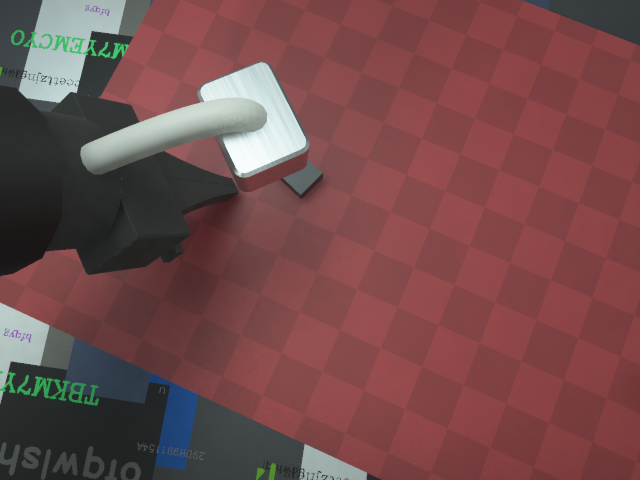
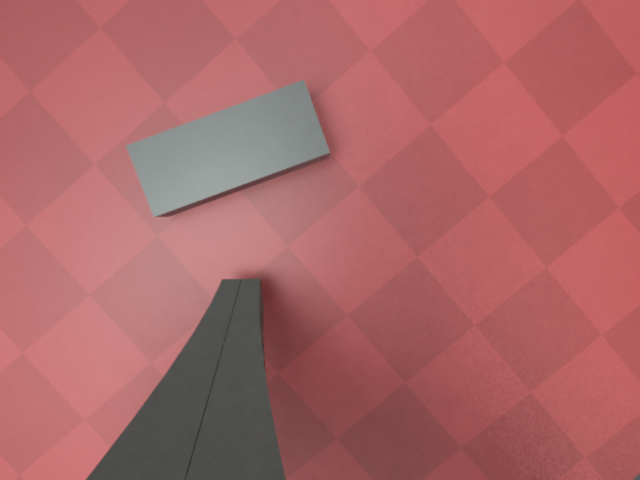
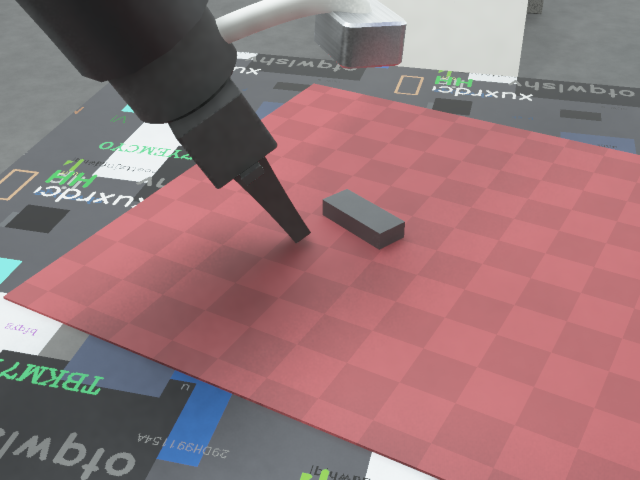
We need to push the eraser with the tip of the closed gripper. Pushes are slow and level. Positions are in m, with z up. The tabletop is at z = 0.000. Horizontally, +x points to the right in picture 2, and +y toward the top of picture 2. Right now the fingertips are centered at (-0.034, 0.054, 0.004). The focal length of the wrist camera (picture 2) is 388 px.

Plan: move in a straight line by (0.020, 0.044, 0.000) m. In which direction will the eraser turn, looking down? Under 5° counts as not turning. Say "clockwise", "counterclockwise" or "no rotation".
counterclockwise
